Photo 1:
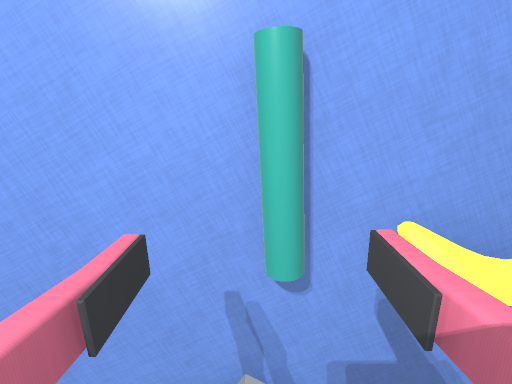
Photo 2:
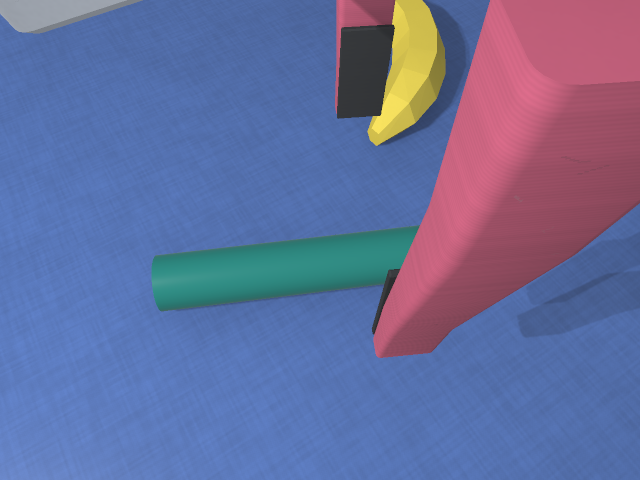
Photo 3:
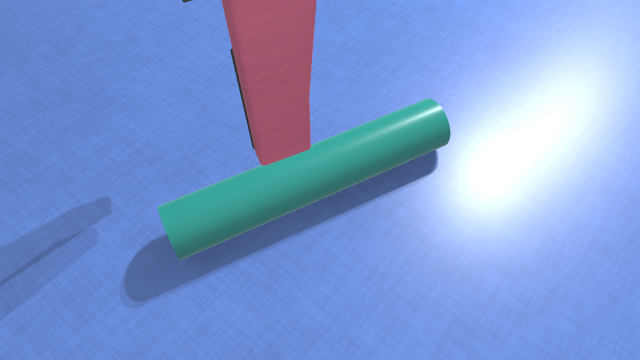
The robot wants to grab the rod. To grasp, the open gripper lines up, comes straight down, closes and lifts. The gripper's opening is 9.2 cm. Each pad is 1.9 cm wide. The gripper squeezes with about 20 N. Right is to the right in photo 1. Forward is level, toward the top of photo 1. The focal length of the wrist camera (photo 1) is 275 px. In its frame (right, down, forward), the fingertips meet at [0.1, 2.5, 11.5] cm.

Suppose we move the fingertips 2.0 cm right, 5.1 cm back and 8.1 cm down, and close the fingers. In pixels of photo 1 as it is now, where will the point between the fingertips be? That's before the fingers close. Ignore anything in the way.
[283, 261]

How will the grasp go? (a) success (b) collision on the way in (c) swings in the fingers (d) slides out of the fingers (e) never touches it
a
